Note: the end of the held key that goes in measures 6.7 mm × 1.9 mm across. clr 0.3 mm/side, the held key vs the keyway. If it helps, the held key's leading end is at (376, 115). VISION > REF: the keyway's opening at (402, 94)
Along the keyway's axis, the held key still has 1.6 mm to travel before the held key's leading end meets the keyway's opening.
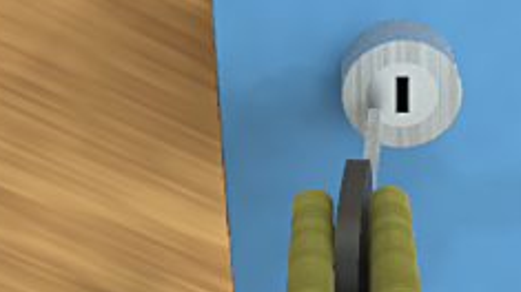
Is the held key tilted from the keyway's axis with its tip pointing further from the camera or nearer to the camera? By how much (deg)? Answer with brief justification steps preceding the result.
Tip at (376, 115)
30 mm back along its center line: (362, 213)
If it were straight, that would be at (385, 229)
The difference has a component of 17.3 px nearer to the camera
At about 5.97 px/mm, that's 17.3 / 5.97 = 2.9 mm
Its tail end leans asin(2.9 / 30) = 6° that way, so its tip points further from the camera
=> 6 degrees further
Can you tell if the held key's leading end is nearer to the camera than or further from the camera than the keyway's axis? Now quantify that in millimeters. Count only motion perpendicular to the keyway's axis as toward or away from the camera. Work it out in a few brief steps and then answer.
Tip at (376, 115), keyway at (402, 94)
Gap along the axis ≈ 1.6 mm
Pushed straight in, it lands at (375, 111)
Its miss has a component of 13.1 px further from the camera
Scale that way ≈ 5.02 px/mm
Offset = 13.1 / 5.02 = 2.6 mm
=> 2.6 mm further
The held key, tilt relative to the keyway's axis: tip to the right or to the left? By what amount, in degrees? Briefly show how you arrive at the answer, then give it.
Tip at (376, 115)
30 mm back along its center line: (362, 213)
If it were straight, that would be at (385, 229)
The difference has a component of 21.0 px to the left
At about 7.05 px/mm, that's 21.0 / 7.05 = 3.0 mm
Its tail end leans asin(3.0 / 30) = 6° that way, so its tip points to the right
=> 6 degrees right
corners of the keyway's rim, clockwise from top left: (395, 76), (409, 76), (409, 112), (395, 113)
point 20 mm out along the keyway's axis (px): (411, 162)
